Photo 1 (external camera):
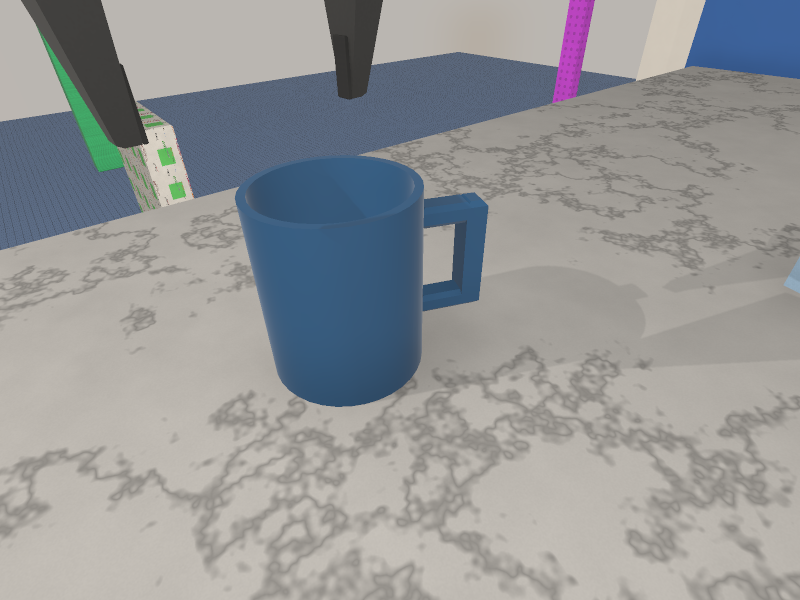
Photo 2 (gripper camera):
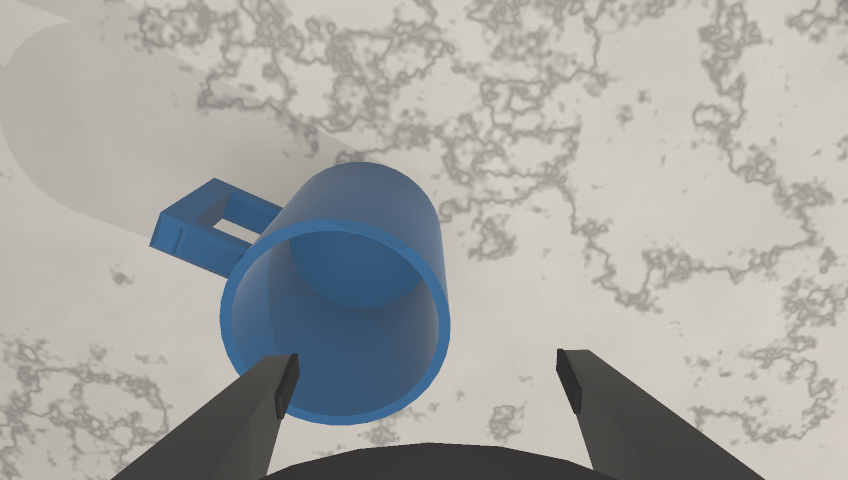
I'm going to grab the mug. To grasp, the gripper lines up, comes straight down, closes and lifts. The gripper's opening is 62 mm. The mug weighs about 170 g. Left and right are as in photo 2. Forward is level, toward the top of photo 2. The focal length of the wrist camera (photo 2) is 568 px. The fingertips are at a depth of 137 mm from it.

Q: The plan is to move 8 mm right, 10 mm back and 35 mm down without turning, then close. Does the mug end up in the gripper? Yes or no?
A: Yes
